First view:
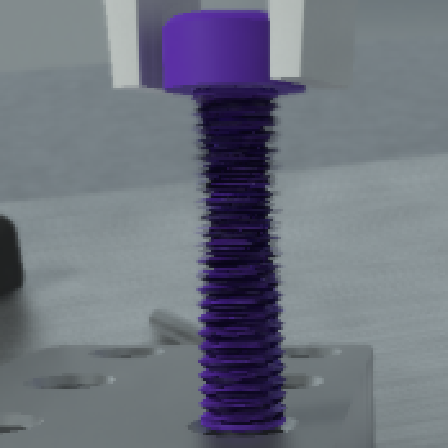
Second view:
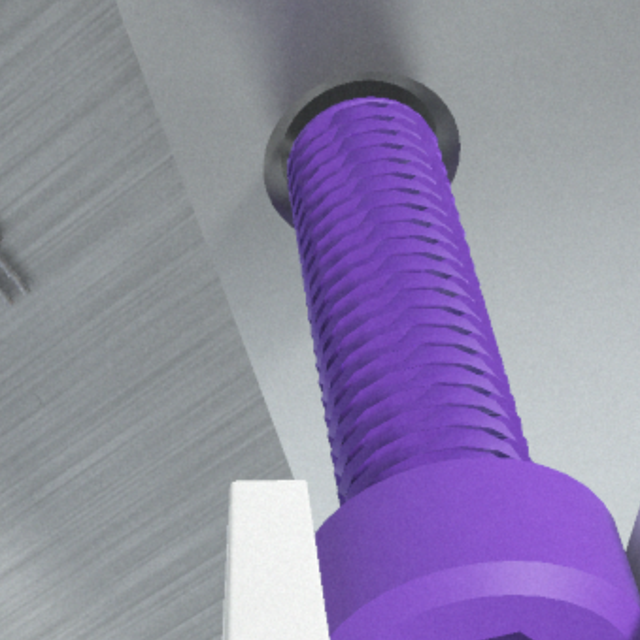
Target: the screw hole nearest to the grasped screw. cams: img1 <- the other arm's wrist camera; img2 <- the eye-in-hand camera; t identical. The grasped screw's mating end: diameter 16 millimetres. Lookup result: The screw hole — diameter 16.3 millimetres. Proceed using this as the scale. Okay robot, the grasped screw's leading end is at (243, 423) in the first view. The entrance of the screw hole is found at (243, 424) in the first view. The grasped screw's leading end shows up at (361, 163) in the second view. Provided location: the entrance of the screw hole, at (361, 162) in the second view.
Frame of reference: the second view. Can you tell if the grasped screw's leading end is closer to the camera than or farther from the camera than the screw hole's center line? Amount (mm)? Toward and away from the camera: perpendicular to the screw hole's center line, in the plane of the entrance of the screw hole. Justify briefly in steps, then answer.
The second view: tip at (361, 163), screw hole at (361, 162)
The first view: tip at (243, 423), screw hole at (243, 424)
Let g be the gap along the axis, d the offset away from the second view's camera, and s the offset to the right in the second view
s ≈ 0.0 mm
In the second view it looks 0.1 mm out along the axis: 0.54 g + 0.84 d = 0.1
In the first view it looks 0.2 mm out along the axis: 0.98 g + 0.19 d + 0.04 s = 0.2
Solving: g = 0.2 mm, d = 0.0 mm
=> 0.0 mm
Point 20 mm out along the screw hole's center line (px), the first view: (240, 314)
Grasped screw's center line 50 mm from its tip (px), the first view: (236, 143)
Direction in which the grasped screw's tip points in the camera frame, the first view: [0.01, 0.99, 0.13]
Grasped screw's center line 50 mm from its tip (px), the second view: (437, 495)
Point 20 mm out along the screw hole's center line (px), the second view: (387, 276)
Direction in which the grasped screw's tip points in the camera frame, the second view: [-0.02, -0.73, 0.68]
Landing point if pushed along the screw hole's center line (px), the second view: (360, 162)
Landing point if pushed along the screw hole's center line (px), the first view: (243, 424)
